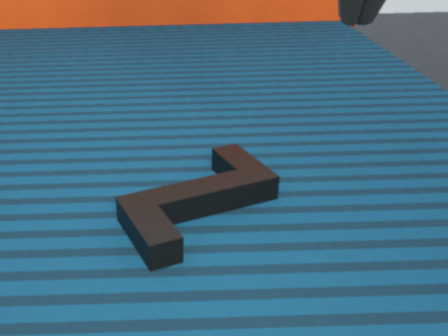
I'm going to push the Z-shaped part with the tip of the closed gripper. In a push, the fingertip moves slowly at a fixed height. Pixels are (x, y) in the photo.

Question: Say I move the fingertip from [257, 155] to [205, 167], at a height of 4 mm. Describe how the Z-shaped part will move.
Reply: It slides, and turns counterclockwise by about 15° (seen from above).
